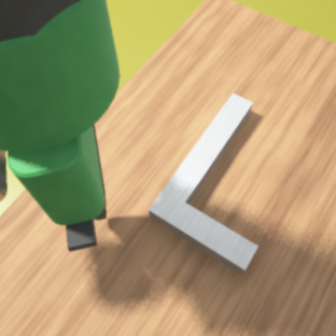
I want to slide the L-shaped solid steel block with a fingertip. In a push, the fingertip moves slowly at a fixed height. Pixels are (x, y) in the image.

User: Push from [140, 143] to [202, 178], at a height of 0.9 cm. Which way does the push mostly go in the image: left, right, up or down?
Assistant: right

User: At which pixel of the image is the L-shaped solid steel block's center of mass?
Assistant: [206, 181]

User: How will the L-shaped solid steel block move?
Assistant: It slides along with almost no turn.
